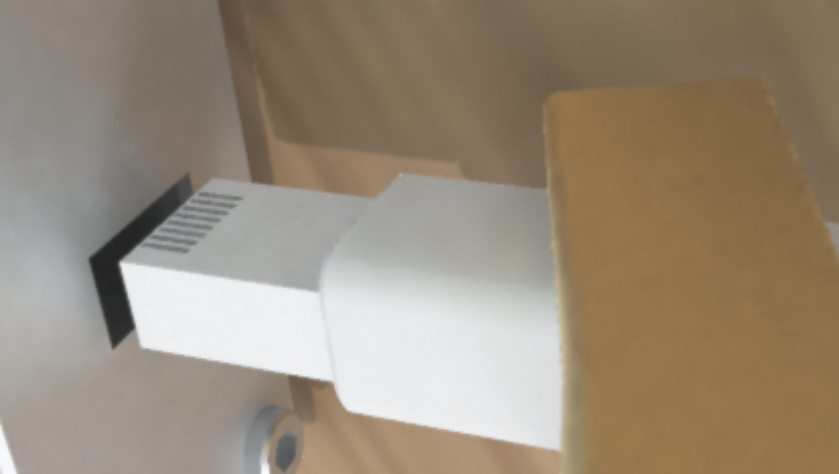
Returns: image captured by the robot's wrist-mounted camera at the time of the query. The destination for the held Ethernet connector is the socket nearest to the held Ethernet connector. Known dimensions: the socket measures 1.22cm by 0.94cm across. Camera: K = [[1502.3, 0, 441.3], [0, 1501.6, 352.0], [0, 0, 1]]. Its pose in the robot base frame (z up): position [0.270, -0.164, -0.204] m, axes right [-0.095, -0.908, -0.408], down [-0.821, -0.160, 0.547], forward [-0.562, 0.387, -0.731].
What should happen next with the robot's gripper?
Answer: It's lined up and straight, so slide it straight in.
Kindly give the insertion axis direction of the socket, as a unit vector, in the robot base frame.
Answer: [0.00, 1.00, 0.00]
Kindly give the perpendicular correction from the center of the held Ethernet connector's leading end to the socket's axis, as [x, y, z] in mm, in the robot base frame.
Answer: [-0.2, 0.0, 0.0]
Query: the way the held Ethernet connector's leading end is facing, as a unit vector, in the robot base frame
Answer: [0.00, 1.00, 0.01]
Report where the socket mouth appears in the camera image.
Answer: [151, 258]
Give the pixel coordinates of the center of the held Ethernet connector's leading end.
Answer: [174, 260]
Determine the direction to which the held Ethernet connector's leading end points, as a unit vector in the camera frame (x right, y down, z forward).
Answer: [-0.91, -0.15, 0.38]
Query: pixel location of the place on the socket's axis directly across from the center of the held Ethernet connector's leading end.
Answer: [175, 262]
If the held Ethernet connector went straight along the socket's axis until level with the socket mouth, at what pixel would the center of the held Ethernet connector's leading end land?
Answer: [150, 256]
